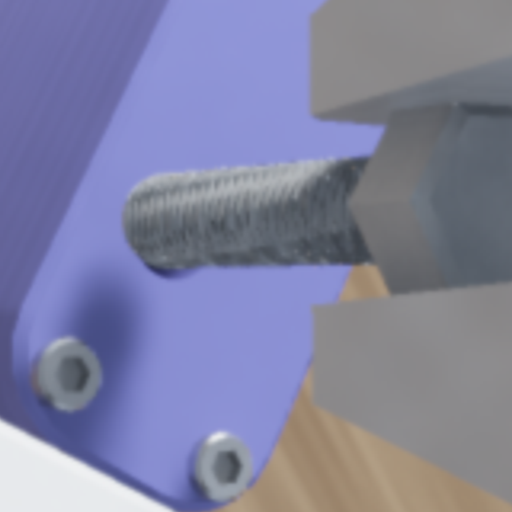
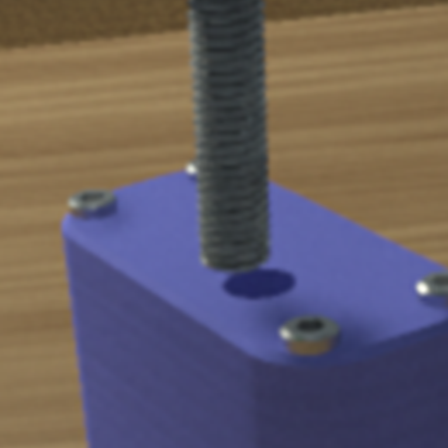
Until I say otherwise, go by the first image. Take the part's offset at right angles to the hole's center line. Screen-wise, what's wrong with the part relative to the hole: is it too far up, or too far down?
It's too far up on the screen.
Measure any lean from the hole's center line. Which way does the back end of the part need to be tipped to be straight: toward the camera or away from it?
The back end needs to be tipped away from the camera.
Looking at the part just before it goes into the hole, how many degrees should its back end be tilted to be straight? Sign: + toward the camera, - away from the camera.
-3°
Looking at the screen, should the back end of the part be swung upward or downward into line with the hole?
upward
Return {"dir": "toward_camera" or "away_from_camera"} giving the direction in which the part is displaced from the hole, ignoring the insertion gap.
{"dir": "toward_camera"}
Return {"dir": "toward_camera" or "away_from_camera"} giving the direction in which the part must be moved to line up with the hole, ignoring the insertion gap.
{"dir": "away_from_camera"}
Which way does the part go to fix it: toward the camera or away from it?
Away from the camera, 4 mm.
